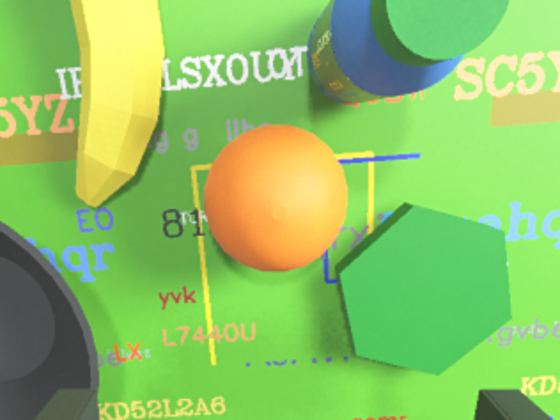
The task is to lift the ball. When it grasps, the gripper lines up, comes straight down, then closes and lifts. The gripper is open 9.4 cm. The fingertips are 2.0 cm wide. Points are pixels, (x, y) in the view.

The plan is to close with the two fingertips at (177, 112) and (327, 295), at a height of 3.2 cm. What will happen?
It's held firmly, and lifts cleanly.
